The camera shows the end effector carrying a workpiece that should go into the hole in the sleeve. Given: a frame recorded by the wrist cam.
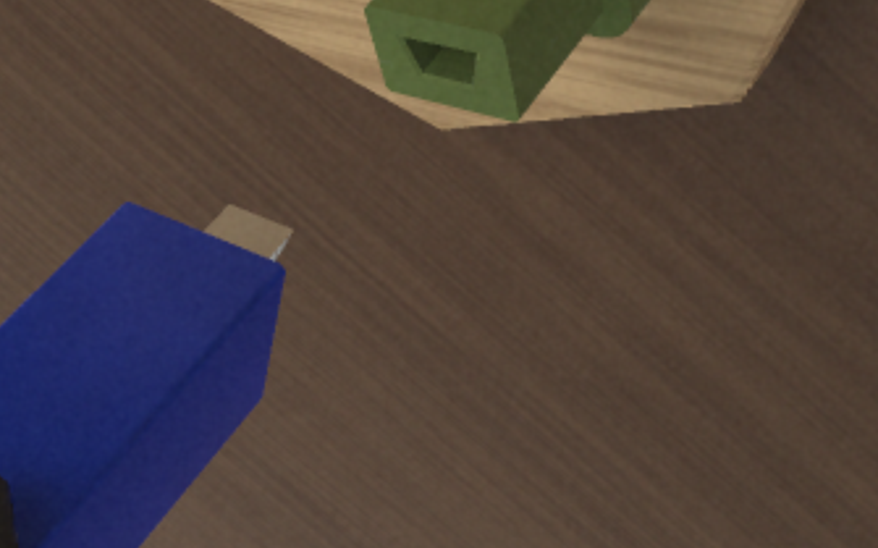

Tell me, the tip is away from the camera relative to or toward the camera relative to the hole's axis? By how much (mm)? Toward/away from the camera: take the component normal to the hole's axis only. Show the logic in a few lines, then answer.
Tip at (259, 231), hole at (441, 64)
Gap along the axis ≈ 14.7 mm
Pushed straight in, it lands at (384, 74)
Its miss has a component of 42.7 px away from the camera
Scale that way ≈ 8.69 px/mm
Offset = 42.7 / 8.69 = 4.9 mm
Final answer: away, 4.9 mm
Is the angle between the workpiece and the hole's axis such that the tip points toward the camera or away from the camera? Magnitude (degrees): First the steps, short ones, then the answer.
If it were straight, the workpiece would be seen about 65° from end-on
It's seen about 43° from end-on
Its rear end leans 65 - 43 = 22° toward the camera, so its tip points away from the camera
Final answer: away, 22°
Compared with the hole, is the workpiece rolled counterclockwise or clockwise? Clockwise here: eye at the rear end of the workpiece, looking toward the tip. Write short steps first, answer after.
Across its tip, its midline runs from (229, 218) to (290, 243)
Matched to the hole, that would run from (229, 226) to (291, 235)
So it's rolled about 15° clockwise
Final answer: clockwise
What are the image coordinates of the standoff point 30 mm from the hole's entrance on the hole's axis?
(169, 406)
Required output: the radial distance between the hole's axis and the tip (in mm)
5.5 mm
